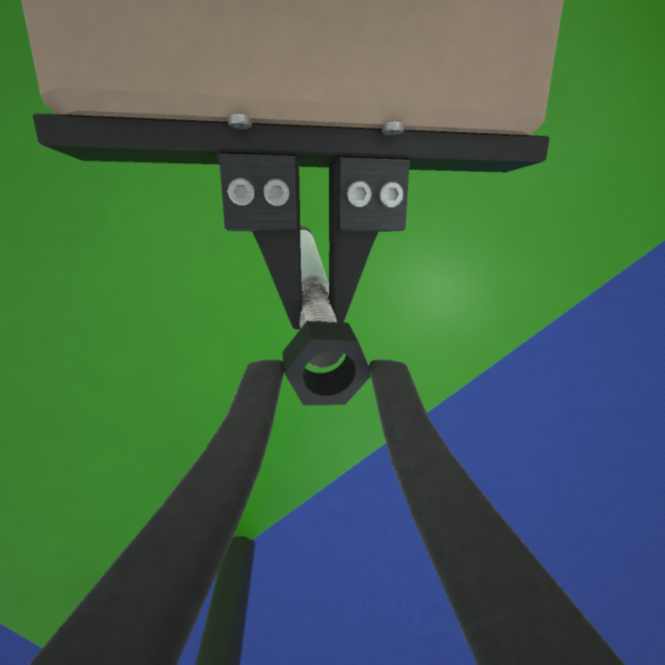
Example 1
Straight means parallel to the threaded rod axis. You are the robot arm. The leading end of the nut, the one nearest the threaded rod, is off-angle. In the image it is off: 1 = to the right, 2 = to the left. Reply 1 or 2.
2
